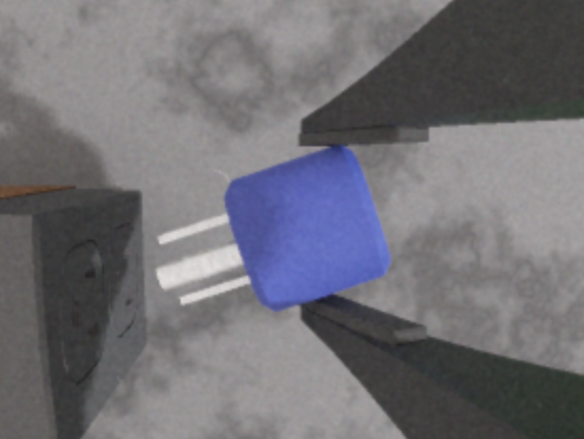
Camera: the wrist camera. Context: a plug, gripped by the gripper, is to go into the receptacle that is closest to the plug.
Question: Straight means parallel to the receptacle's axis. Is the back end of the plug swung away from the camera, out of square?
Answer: No

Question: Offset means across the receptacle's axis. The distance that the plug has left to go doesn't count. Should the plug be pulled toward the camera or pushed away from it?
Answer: pushed

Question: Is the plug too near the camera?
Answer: Yes

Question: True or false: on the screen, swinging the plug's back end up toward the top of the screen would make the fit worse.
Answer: True

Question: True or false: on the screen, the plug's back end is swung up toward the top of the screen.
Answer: True

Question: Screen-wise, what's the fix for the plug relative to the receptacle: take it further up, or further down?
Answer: Take it further down on the screen.

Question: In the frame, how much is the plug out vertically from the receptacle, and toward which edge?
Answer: 7.8 mm, toward the top edge

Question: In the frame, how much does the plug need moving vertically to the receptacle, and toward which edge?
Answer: 7.8 mm, toward the bottom edge
